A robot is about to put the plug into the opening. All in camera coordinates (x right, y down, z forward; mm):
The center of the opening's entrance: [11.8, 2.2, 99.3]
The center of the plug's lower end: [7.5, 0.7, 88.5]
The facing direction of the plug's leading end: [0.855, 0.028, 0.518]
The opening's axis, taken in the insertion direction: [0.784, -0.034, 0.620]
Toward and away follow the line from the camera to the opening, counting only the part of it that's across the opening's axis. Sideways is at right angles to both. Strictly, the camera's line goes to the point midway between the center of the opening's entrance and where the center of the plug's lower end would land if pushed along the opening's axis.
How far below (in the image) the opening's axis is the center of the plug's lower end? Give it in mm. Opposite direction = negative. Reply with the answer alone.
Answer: -1.5
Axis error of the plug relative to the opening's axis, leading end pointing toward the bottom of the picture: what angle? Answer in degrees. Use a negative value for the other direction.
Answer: 4
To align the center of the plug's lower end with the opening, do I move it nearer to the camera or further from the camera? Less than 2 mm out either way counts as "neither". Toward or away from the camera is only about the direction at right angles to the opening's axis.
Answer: further
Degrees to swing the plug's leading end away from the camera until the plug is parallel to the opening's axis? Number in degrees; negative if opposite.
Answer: 7
